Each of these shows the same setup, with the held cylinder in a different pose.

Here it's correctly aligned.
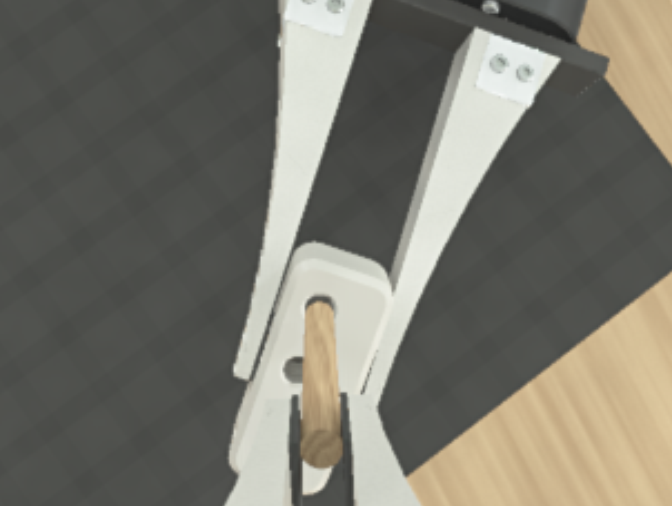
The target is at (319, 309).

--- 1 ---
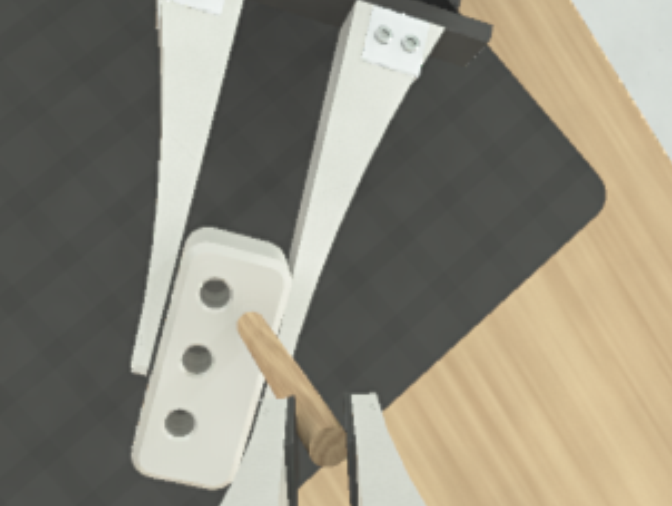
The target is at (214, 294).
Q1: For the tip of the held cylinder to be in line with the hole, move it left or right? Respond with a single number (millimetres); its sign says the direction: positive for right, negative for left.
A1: -8.5
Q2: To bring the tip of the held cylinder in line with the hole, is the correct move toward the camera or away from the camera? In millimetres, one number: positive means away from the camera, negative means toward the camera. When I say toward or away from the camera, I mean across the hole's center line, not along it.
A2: -7.9
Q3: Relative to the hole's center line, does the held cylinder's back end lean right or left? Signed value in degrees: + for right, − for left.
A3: 8
